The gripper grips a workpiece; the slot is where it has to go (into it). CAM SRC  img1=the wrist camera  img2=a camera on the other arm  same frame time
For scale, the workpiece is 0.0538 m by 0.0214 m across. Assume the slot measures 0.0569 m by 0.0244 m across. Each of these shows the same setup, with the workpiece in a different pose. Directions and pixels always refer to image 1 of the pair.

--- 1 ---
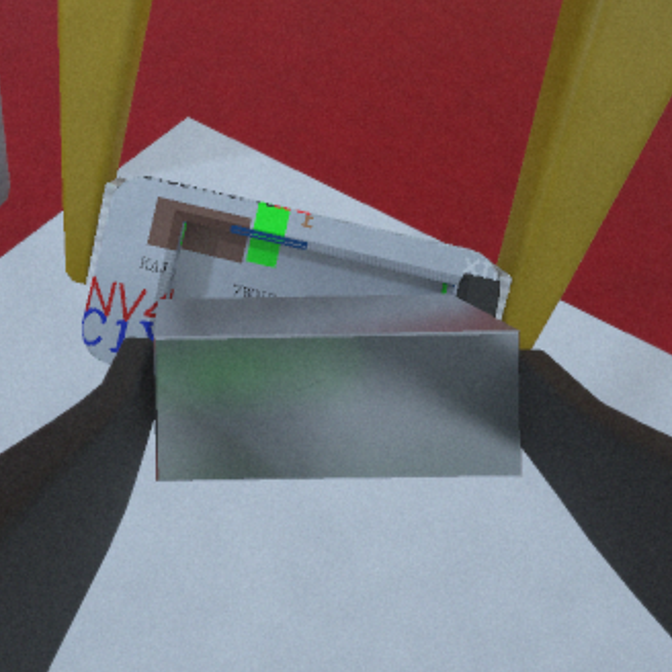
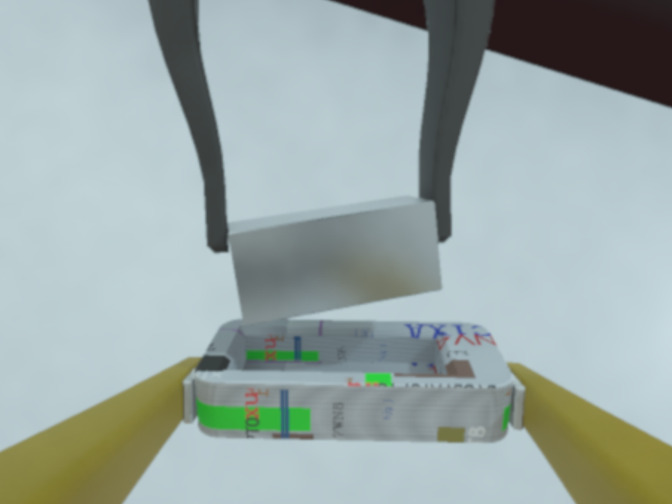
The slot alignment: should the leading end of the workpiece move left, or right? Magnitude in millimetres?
Right, 0.8 mm
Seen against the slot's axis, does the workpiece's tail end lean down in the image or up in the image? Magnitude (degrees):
Down, 5.8°

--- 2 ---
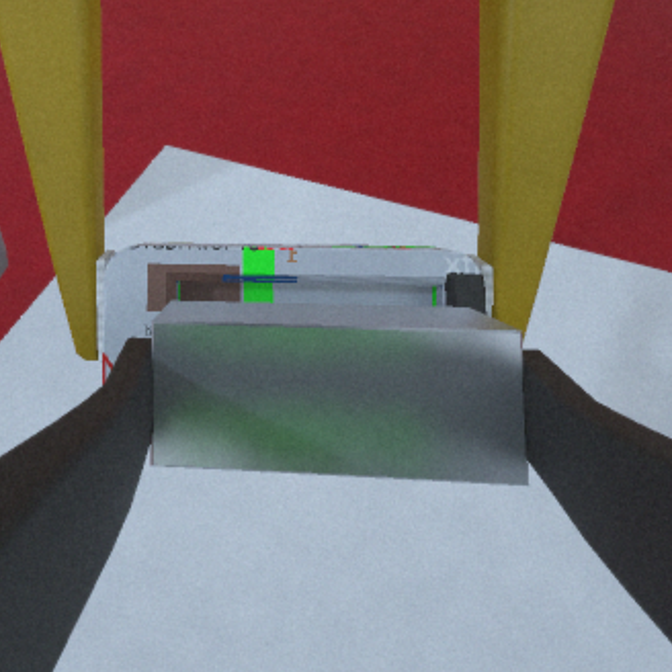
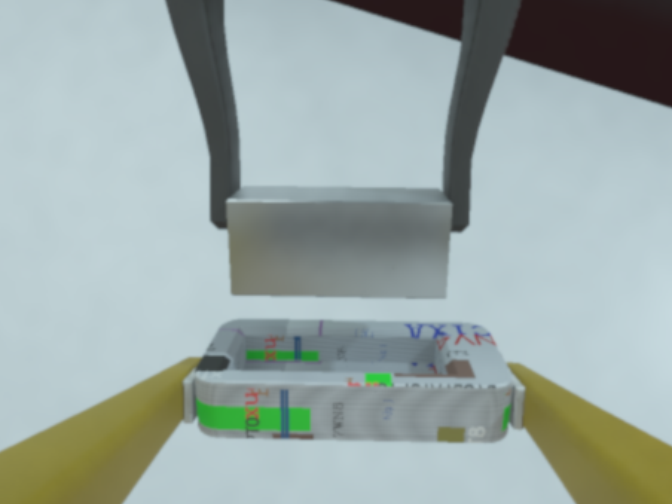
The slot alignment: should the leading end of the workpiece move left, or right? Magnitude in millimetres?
0.0 mm
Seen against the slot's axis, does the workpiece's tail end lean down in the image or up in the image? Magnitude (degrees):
0.0°

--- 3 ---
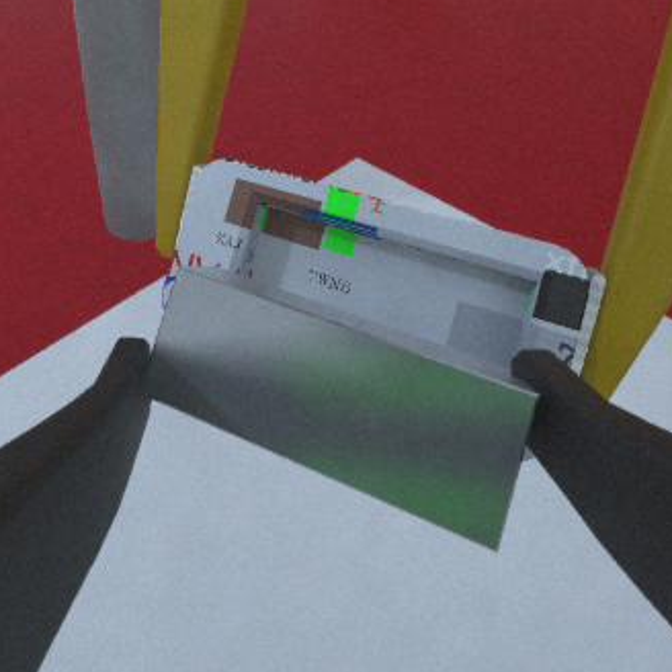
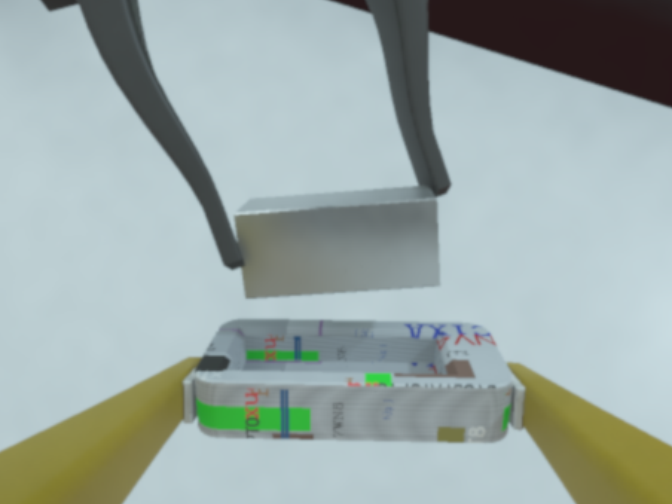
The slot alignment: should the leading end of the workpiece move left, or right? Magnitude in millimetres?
Right, 5.1 mm
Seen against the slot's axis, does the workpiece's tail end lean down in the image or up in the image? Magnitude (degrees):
Down, 1.5°

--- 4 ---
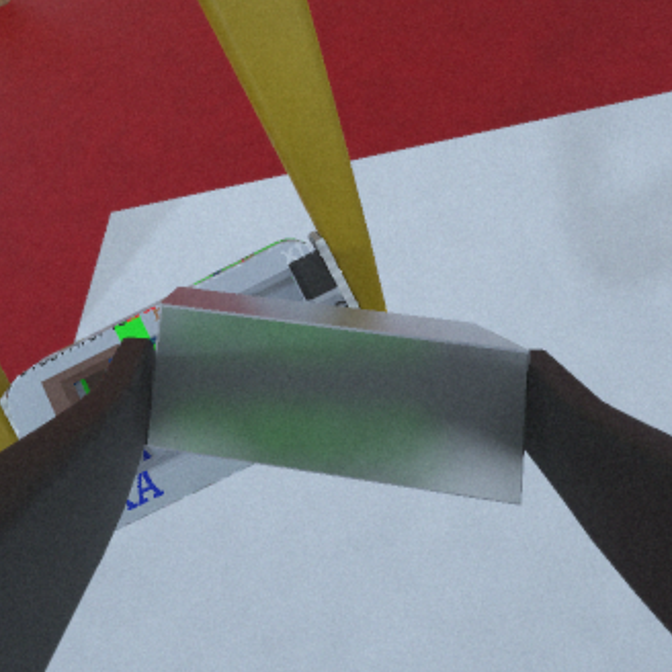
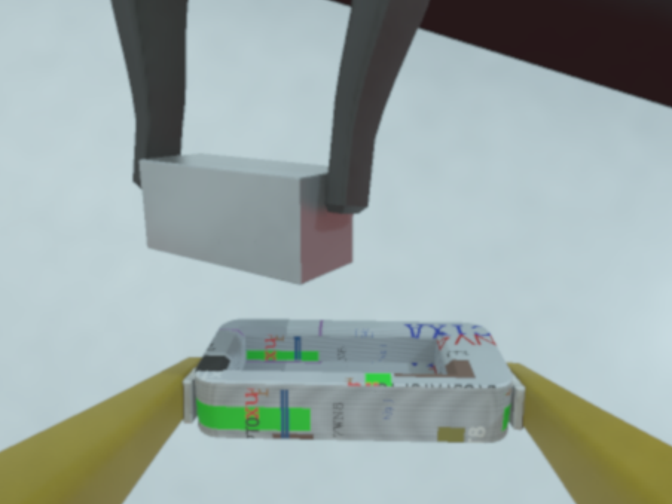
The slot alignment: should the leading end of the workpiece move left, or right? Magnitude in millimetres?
Left, 22.6 mm
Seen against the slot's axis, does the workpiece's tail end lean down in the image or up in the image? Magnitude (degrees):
Down, 0.1°

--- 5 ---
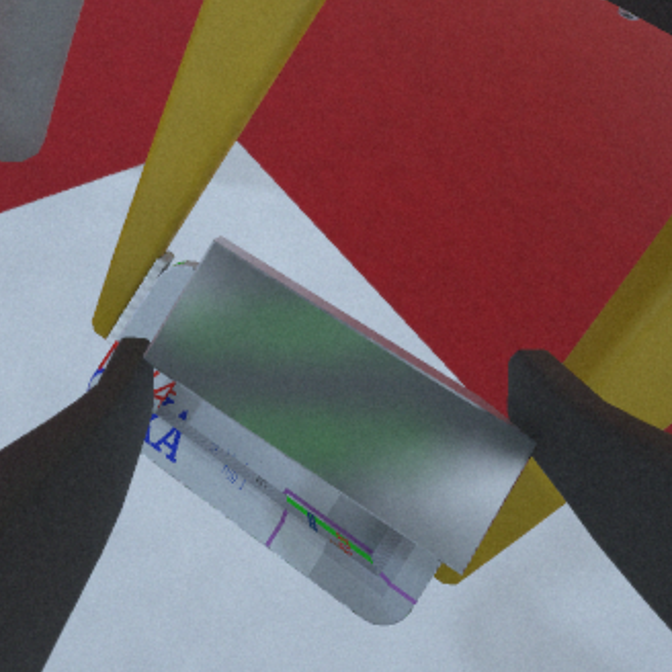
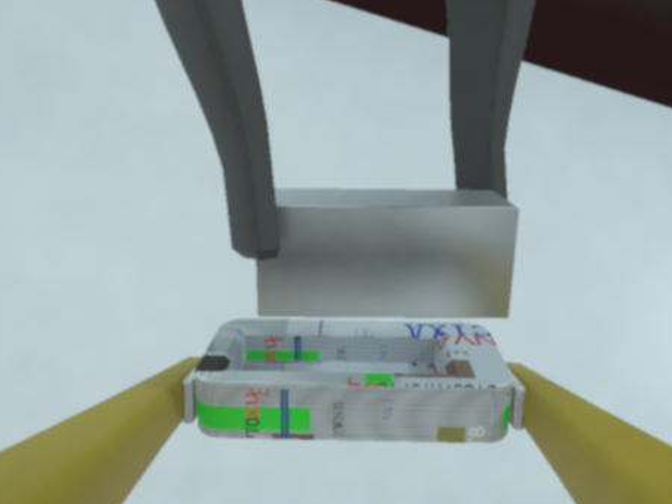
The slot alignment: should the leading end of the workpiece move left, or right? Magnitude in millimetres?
Left, 3.0 mm
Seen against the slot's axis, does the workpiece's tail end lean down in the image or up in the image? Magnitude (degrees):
Down, 0.1°

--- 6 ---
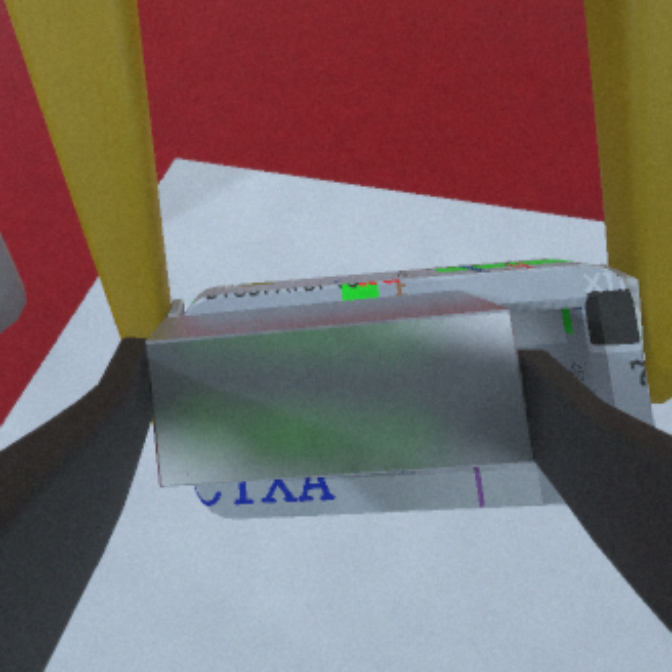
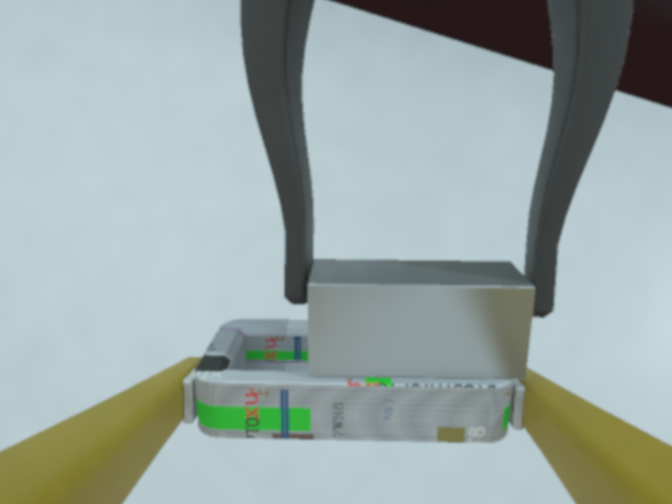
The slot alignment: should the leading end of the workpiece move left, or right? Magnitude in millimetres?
Right, 20.2 mm
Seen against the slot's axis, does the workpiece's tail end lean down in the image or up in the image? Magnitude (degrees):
0.0°
